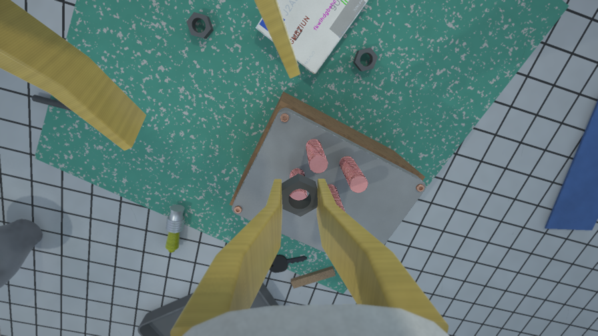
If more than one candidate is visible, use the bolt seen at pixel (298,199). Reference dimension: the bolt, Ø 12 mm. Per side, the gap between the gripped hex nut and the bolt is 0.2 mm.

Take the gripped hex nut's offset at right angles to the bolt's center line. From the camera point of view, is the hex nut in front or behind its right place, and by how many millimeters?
In front, 13.2 mm

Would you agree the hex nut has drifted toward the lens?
Yes

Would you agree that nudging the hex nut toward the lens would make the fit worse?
Yes
